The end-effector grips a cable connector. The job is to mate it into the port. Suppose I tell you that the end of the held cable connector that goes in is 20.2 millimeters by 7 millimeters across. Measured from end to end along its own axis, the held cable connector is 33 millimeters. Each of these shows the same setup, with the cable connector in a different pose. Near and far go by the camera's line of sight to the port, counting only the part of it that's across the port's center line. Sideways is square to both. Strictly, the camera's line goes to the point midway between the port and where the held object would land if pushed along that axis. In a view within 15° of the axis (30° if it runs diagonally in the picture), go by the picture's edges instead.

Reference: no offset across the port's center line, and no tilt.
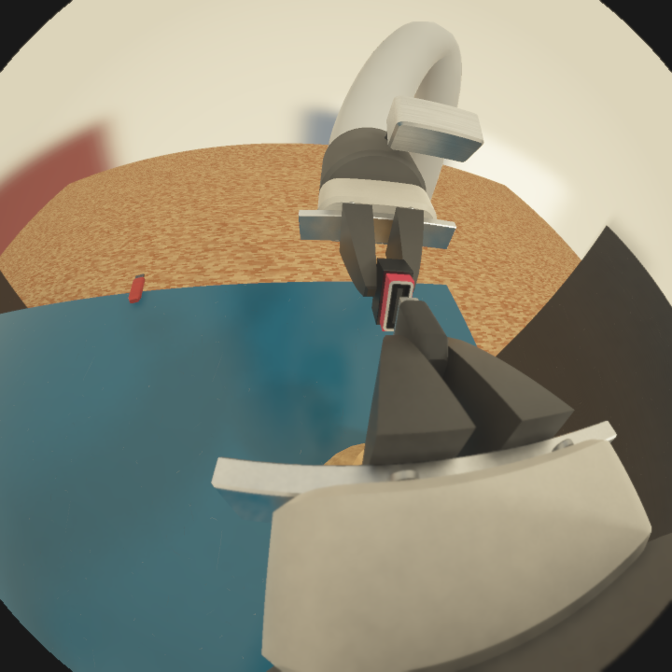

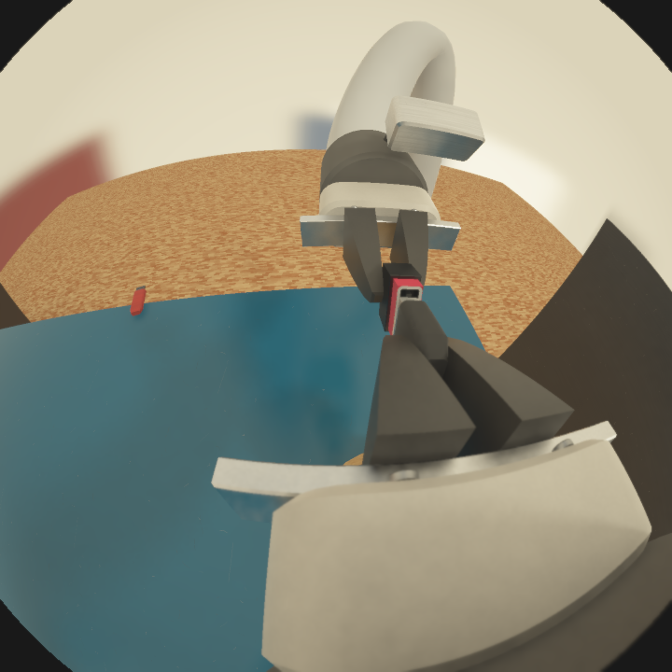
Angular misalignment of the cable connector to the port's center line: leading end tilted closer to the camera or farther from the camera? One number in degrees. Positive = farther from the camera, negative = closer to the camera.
-1
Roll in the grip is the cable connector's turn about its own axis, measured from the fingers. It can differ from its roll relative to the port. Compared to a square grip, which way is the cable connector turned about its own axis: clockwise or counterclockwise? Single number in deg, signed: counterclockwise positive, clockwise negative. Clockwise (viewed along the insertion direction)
0
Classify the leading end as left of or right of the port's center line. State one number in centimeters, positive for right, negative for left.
-0.2
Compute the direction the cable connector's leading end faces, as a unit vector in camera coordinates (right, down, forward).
[-0.01, -0.56, 0.83]

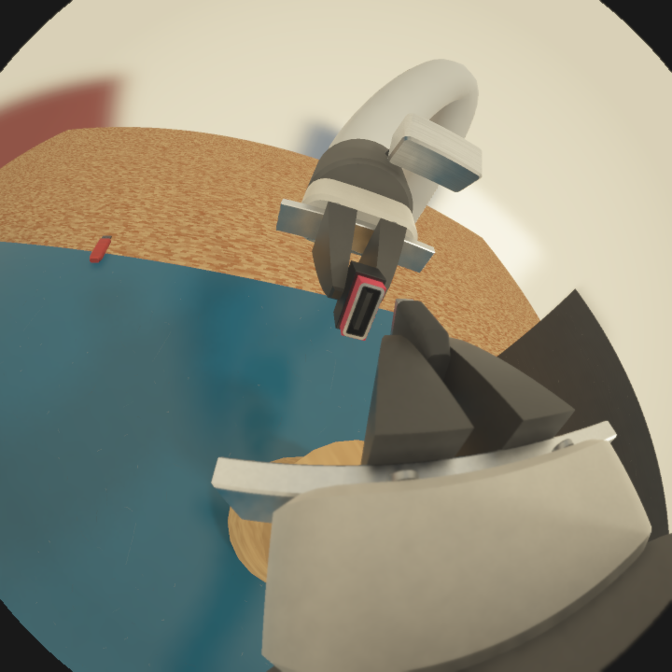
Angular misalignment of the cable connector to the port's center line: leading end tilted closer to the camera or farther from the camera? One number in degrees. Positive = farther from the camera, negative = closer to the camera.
-1
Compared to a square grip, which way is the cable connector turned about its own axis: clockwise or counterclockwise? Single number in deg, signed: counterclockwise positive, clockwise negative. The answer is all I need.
0
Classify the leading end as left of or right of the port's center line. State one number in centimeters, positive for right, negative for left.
+1.1
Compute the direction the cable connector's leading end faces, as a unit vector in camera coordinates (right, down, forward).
[-0.08, -0.51, 0.86]

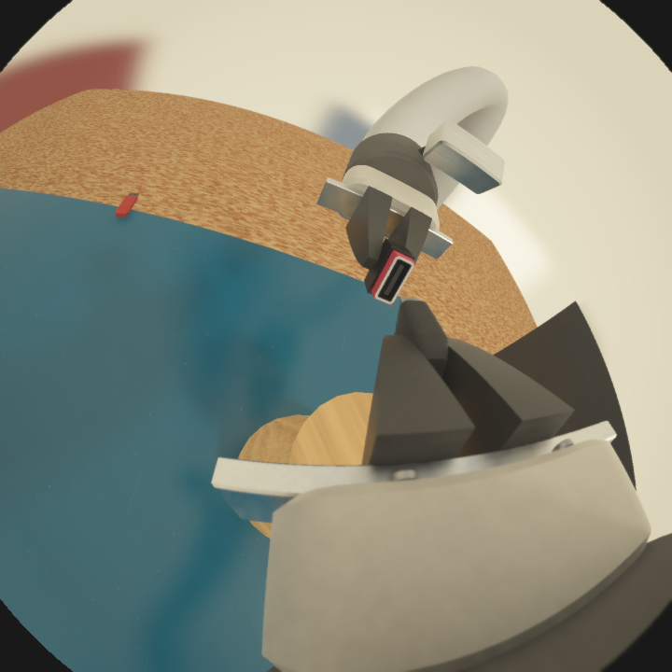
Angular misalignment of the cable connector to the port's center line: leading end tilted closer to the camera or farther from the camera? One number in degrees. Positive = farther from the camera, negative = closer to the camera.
+1
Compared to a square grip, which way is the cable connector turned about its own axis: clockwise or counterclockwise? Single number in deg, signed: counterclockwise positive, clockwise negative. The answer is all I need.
0
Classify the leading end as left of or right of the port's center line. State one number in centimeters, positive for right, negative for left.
-0.3
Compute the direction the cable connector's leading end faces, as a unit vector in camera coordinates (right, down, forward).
[0.00, -0.56, 0.83]

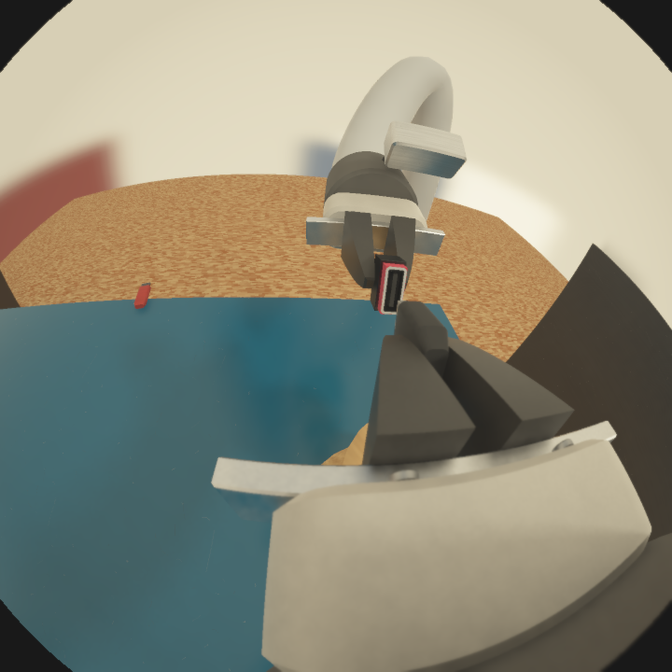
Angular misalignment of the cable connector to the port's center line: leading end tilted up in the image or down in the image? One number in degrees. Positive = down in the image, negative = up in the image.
0
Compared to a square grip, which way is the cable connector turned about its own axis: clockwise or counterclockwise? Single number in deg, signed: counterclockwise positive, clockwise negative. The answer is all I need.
0
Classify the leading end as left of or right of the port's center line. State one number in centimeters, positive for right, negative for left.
-0.2
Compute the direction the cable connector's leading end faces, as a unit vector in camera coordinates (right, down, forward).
[-0.02, -0.45, 0.89]

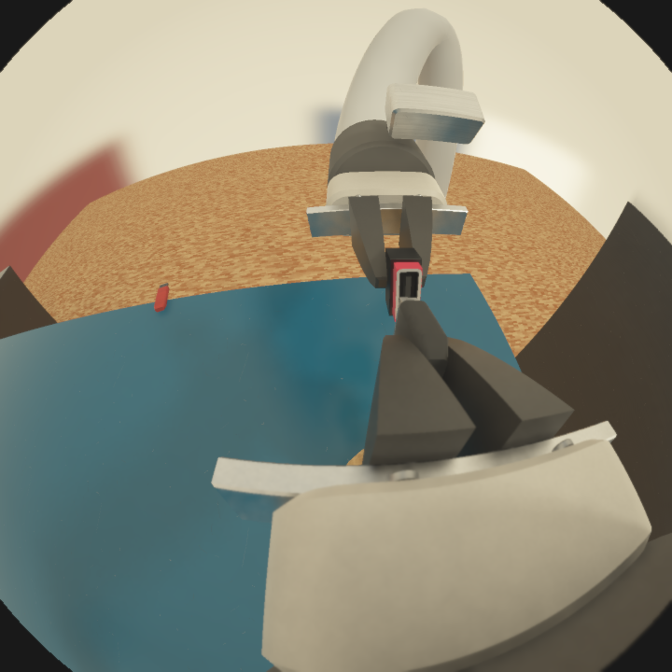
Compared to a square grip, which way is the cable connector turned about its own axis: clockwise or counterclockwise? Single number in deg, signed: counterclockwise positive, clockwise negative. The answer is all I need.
0
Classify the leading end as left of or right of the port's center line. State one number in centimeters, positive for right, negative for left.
-0.5
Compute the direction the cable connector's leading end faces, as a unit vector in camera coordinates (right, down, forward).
[-0.01, -0.56, 0.83]

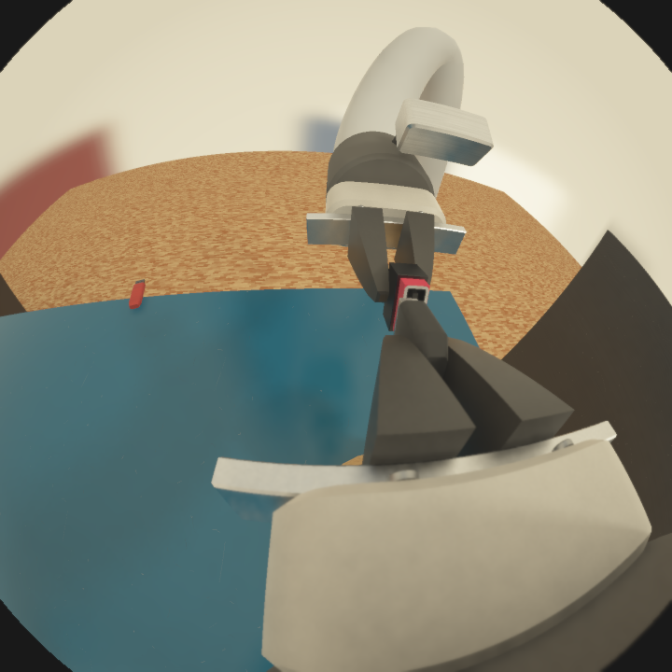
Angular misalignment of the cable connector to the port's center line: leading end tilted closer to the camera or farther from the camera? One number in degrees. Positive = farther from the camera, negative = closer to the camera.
0
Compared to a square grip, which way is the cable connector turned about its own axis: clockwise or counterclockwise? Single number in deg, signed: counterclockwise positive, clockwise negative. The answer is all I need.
0
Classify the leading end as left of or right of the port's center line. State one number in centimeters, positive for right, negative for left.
-0.5
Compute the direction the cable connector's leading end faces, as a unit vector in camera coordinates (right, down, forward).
[-0.01, -0.54, 0.84]

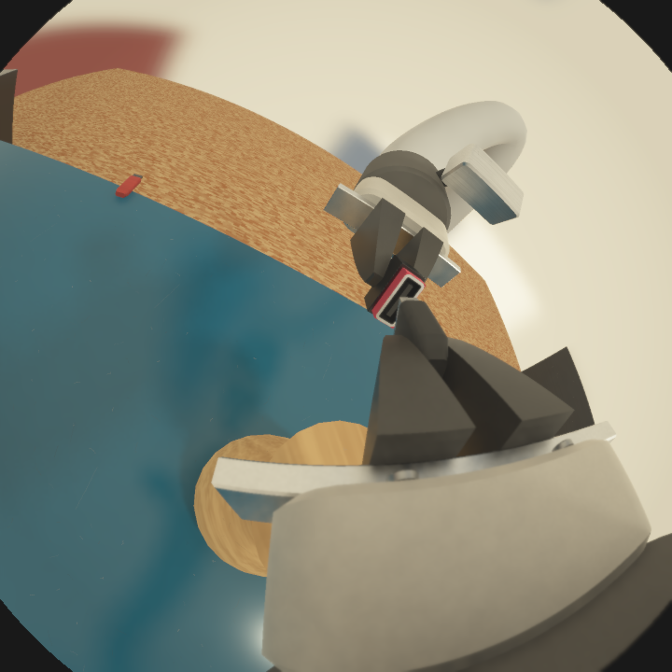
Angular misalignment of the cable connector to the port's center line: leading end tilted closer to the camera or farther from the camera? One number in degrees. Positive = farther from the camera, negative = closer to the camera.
-4
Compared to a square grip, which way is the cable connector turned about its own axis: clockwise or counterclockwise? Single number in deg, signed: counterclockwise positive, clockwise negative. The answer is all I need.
0
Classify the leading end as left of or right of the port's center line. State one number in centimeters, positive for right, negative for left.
-0.2
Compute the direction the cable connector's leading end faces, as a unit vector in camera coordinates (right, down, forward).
[-0.01, -0.56, 0.83]
